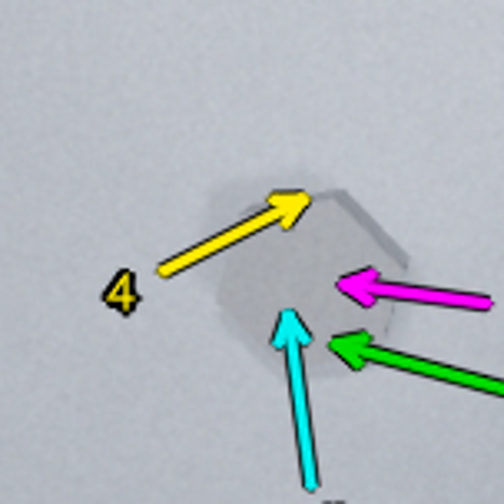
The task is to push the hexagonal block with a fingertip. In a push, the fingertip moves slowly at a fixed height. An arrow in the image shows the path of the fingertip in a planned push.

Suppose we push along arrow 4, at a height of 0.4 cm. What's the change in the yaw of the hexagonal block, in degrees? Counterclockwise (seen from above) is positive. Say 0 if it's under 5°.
-27
